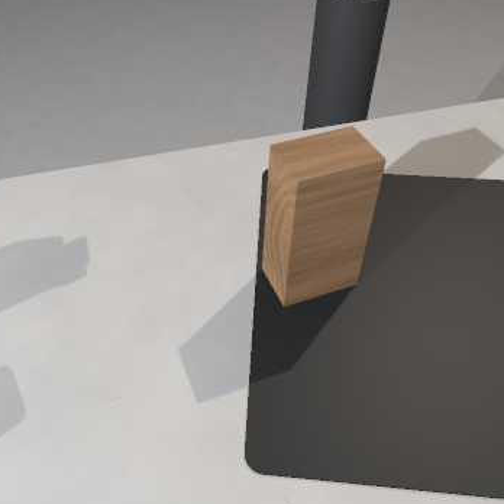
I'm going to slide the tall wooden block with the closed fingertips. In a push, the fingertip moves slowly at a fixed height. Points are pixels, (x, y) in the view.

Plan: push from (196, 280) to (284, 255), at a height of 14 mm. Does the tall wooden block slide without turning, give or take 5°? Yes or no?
No
